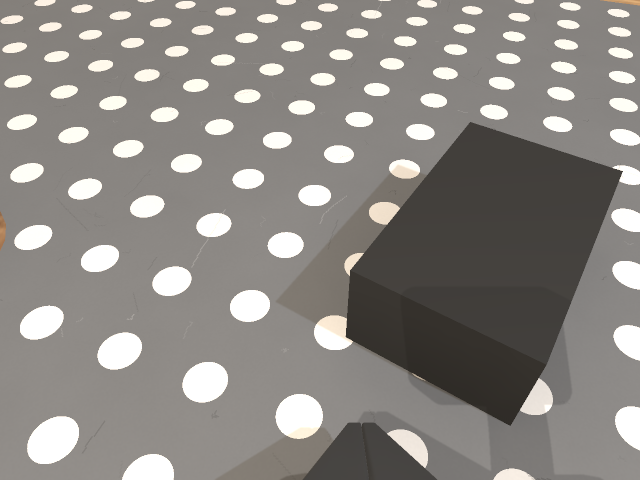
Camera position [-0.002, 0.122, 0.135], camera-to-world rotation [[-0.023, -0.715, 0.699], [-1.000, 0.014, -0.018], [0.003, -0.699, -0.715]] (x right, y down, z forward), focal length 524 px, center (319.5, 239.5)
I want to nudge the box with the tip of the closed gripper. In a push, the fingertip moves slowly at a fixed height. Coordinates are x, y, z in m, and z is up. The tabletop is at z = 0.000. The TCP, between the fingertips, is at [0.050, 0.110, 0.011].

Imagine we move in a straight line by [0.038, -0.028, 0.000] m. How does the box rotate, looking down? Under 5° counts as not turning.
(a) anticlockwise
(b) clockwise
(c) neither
c

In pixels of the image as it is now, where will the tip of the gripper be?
[447, 315]

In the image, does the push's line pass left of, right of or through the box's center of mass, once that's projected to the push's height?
Through it
